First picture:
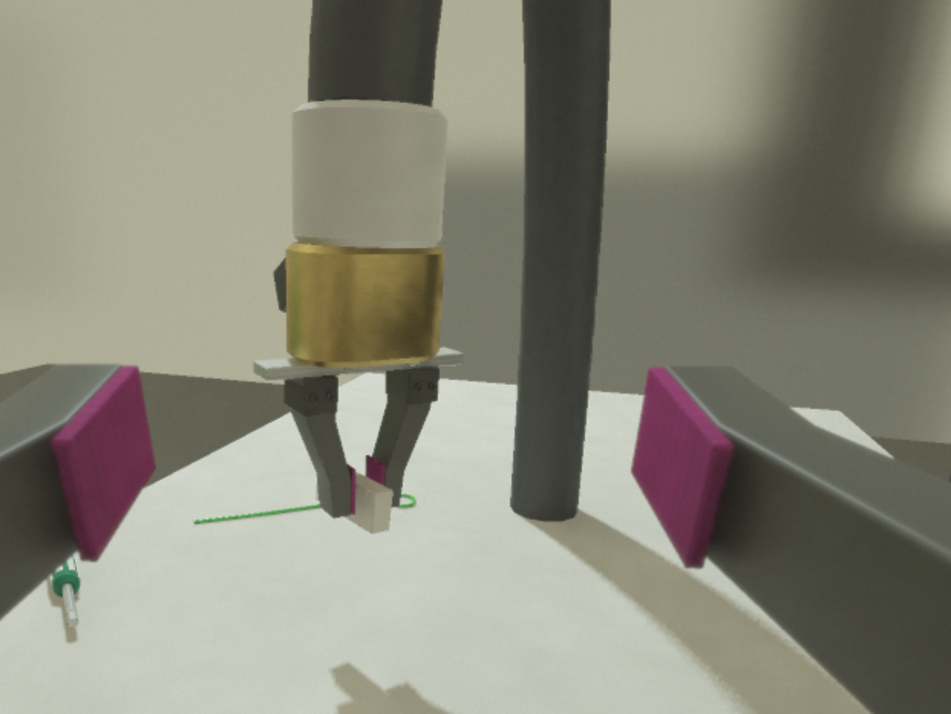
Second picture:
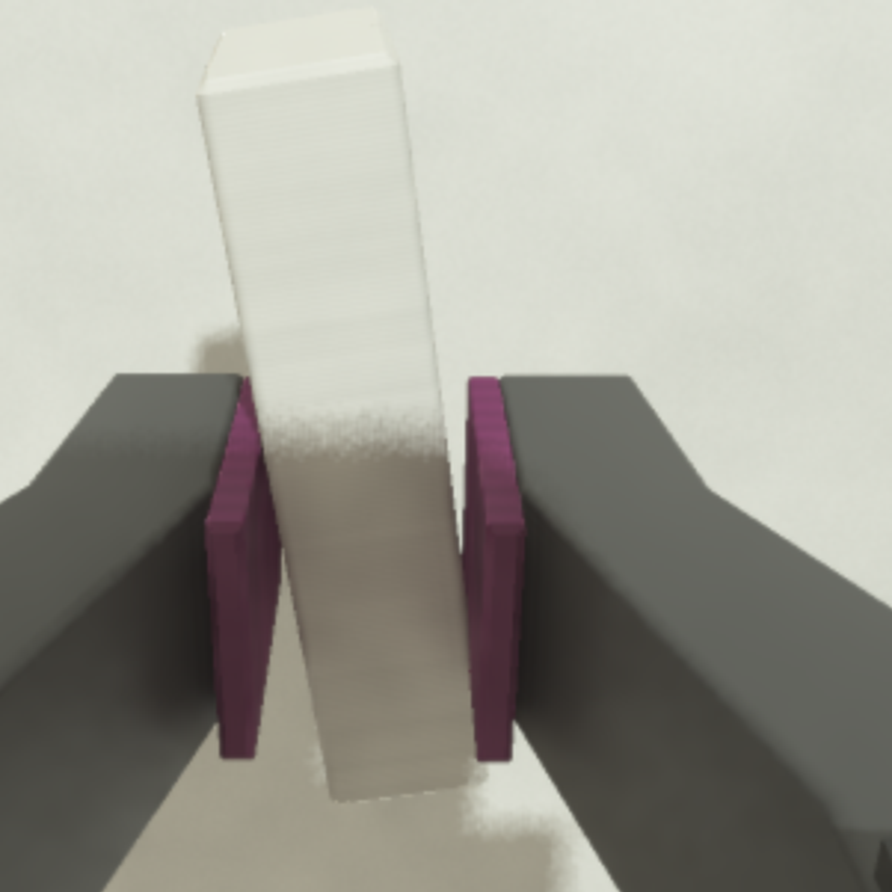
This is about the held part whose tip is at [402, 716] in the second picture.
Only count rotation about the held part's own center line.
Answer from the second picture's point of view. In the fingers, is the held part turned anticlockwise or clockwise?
anticlockwise
